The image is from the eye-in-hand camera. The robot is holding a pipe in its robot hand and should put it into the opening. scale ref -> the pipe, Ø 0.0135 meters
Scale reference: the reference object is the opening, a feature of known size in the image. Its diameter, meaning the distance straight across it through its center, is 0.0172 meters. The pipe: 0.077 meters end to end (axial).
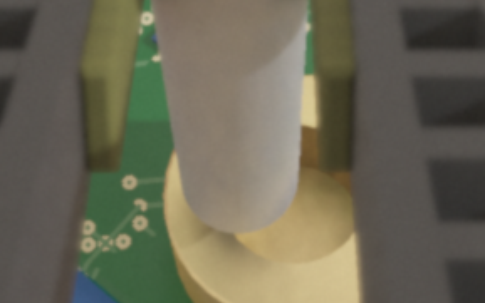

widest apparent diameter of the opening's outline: 146 px
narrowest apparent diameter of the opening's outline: 138 px
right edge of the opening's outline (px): (366, 188)
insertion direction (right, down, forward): [0.02, 0.50, 0.87]
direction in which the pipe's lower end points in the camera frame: [0.00, 0.47, 0.88]
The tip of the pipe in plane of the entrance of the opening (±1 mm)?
no
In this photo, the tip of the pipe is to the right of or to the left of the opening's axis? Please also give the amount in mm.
left, 6 mm
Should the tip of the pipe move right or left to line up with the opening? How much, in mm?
right, 6 mm
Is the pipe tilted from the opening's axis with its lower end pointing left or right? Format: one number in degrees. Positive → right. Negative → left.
-1
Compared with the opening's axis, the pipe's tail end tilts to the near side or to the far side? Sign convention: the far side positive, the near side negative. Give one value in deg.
-2
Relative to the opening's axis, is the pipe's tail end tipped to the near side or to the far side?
near side
